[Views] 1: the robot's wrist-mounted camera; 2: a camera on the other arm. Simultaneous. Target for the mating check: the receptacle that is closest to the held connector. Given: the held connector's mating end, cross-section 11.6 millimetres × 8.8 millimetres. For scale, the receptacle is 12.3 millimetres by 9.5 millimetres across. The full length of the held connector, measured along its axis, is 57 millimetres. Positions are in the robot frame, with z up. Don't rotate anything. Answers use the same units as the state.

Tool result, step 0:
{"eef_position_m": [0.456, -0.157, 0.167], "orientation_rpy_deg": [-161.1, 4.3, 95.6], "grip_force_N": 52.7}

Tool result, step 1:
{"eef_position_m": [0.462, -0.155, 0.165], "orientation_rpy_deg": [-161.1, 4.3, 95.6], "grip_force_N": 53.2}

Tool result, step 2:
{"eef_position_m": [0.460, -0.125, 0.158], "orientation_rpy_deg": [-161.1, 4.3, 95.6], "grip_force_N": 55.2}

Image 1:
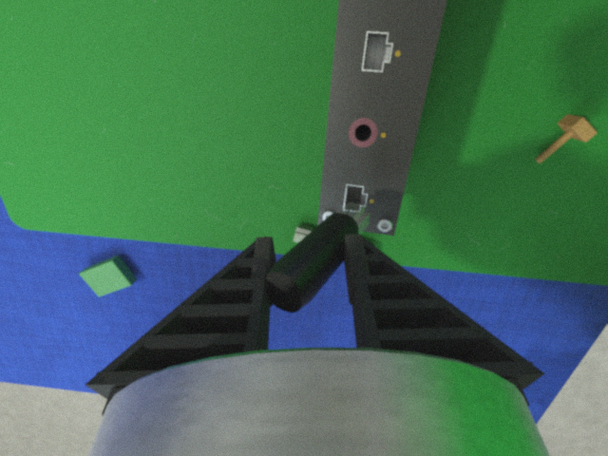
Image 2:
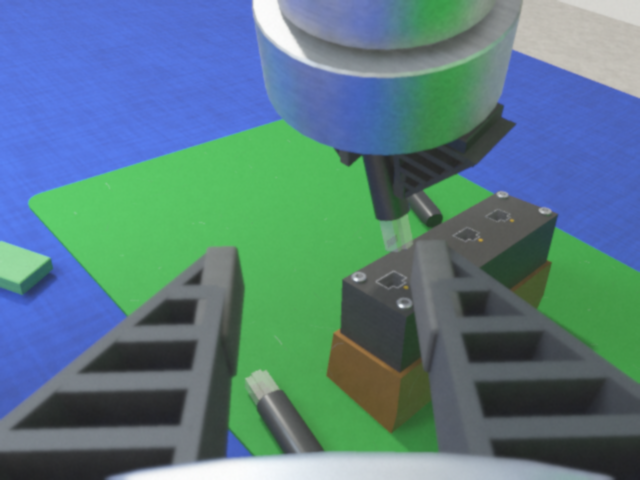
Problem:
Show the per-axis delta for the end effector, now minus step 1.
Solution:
[-0.002, 0.030, -0.007]
